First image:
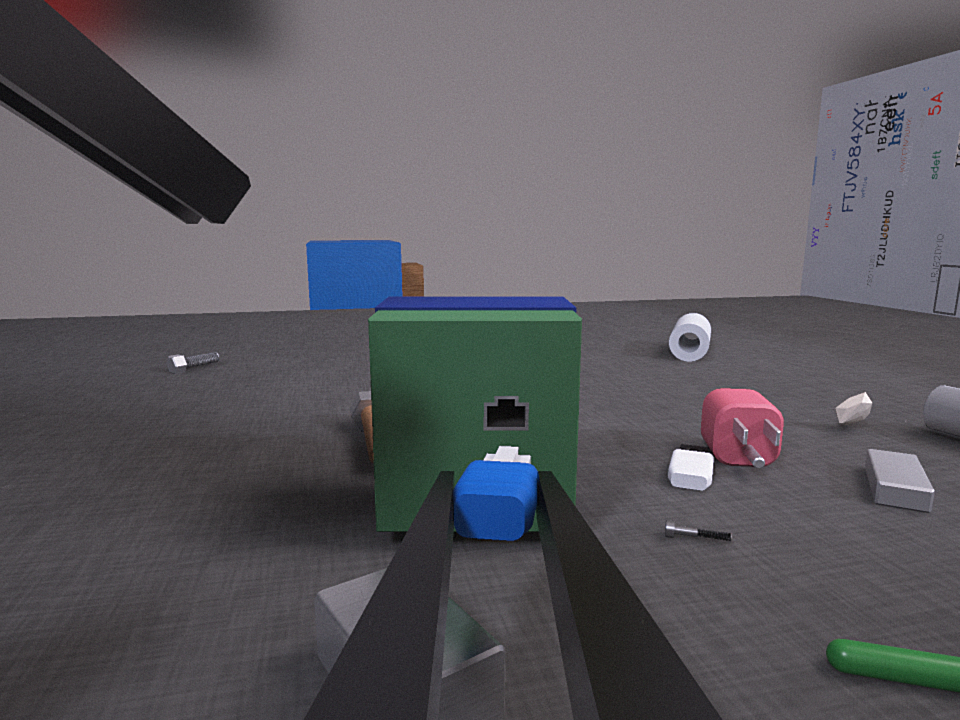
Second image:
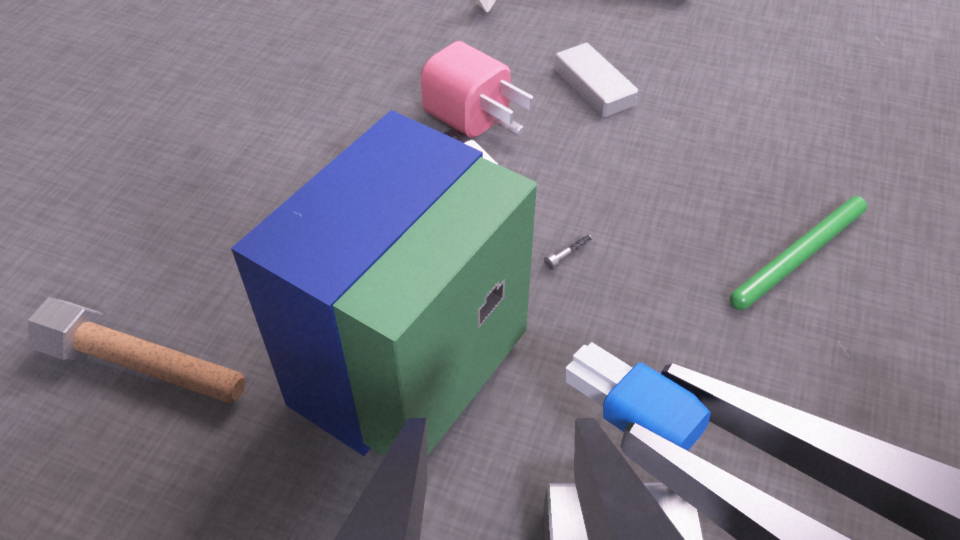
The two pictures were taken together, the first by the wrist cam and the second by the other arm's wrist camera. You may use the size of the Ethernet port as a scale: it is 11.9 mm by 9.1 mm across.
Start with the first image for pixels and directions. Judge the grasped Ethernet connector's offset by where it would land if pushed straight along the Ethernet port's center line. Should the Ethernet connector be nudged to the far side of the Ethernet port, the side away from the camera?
No

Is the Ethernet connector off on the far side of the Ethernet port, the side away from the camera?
Yes

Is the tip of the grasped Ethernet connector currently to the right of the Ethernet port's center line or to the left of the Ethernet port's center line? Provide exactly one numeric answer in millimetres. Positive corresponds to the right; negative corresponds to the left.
-1

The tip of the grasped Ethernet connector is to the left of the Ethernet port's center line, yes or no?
Yes

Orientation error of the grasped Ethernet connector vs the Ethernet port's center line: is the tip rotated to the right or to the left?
Right

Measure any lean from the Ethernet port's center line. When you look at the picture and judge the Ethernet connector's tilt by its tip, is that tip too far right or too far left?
The tip is too far right.

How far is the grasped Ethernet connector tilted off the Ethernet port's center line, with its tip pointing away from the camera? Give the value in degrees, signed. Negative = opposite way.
7
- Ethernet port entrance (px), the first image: (506, 416)
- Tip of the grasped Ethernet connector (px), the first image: (508, 466)
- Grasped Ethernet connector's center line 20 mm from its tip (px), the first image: (499, 489)
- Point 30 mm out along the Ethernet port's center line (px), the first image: (510, 450)
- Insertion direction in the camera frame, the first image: [0.00, -0.21, 0.98]
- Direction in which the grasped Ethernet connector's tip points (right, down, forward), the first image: [0.15, -0.11, 0.98]
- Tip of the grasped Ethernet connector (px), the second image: (578, 361)
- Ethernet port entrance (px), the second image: (491, 303)
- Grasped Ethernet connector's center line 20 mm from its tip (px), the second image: (636, 399)
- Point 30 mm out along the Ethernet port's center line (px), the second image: (580, 351)
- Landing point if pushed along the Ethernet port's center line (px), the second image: (490, 314)
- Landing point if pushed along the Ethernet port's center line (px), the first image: (504, 430)

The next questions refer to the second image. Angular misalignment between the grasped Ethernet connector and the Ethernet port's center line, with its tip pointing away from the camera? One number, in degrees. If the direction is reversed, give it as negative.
10

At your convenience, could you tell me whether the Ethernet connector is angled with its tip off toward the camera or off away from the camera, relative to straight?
Away
